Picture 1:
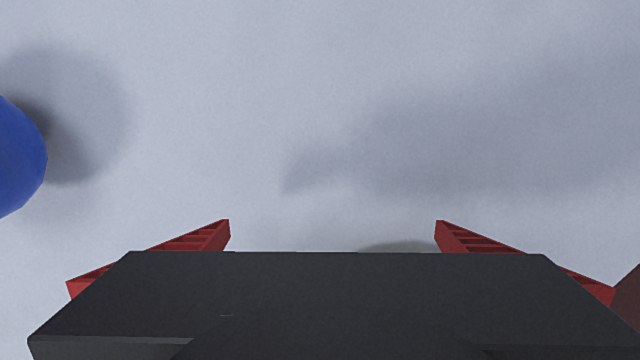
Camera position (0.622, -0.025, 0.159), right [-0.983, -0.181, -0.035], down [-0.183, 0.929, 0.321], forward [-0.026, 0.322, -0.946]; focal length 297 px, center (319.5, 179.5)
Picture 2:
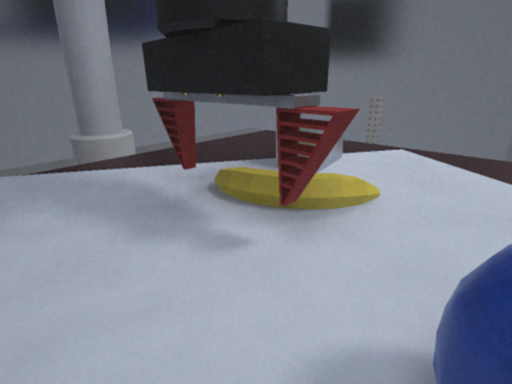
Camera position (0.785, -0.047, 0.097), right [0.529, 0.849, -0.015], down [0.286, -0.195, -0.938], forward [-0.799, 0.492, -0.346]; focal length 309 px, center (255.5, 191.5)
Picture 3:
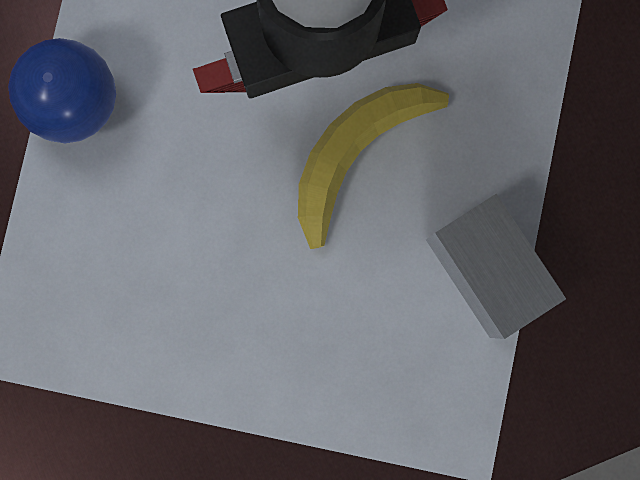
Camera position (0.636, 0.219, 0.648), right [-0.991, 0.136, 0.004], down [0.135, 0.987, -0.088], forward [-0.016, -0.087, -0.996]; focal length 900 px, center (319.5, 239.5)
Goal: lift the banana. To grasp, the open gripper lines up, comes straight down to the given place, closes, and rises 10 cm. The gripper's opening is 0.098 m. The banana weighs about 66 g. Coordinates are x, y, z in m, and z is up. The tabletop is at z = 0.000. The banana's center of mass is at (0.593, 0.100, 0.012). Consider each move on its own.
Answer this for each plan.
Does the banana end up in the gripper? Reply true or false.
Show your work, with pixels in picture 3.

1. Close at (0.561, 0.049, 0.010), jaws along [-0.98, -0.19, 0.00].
Open fingertips: (324, 93) and (452, 50)
Their height above the table: 0.010 m
Way in: clear.
Between the pads: nothing. They close 0.005 m to the side of it.
Answer: false

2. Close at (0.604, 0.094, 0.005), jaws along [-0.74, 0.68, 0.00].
Open fingertips: (281, 103) and (392, 180)
Their height above the table: 0.005 m
Way in: clear.
The fingers overlap it by 0.021 m from their tips.
Width at the pads: 0.029 m
Once gripped, the pads press on it about 5° from head-on.
Weight: about 66 g
Center of mass: (354, 146), 0.006 m horizontally from the middle of where it's gripped
The pads can hold that.
Answer: true

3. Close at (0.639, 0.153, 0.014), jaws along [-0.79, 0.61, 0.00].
Open fingertips: (240, 192) and (360, 261)
Their height above the table: 0.014 m
Way in: clear.
The fingers overlap it by 0.004 m from their tips.
They meet a corner or a slope.
That's too steep for friction to hold.
Answer: false

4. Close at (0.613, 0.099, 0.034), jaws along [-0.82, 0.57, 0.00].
Open fingertips: (262, 110) and (389, 173)
Their height above the table: 0.034 m
Way in: clear.
Between the pads: nothing. They close 0.008 m short of it.
Answer: false

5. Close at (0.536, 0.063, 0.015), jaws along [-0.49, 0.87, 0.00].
Open fingertips: (383, 30) and (467, 137)
Their height above the table: 0.015 m
Way in: clear.
The fingers overlap it by 0.004 m from their tips.
They meet a corner or a slope.
That's too steep for friction to hold.
Answer: false
